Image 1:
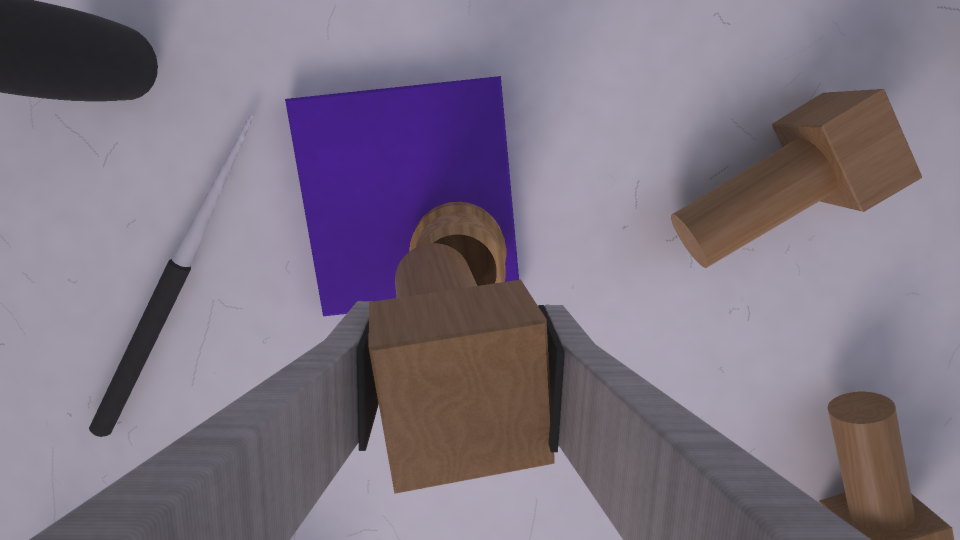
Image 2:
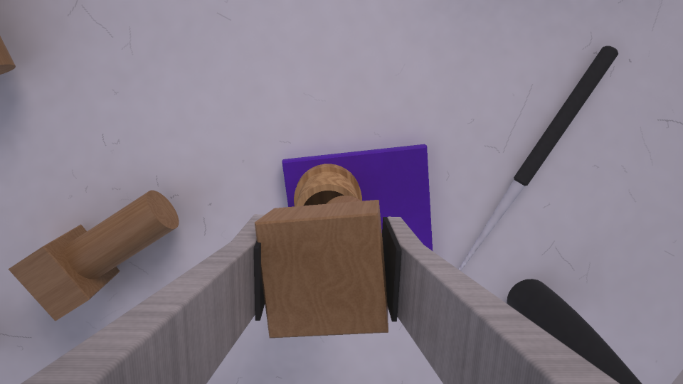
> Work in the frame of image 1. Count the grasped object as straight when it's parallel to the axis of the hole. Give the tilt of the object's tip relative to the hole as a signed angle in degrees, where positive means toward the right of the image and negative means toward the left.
-7.6°

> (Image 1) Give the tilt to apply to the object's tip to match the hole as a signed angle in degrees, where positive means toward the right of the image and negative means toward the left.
+7.6°

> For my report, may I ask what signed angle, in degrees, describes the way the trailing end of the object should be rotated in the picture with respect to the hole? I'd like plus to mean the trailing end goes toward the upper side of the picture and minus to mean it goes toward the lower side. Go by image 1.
+5.8°

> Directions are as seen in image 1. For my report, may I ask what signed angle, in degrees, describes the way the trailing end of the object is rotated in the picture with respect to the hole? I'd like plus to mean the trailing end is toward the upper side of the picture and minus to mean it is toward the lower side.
-5.8°

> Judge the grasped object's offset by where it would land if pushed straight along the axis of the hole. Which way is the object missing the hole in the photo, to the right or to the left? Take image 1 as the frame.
It's missing it to the left.

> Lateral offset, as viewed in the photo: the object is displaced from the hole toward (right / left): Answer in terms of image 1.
Left

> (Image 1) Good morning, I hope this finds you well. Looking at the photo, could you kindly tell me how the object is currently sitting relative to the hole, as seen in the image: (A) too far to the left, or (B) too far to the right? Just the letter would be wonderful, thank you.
A
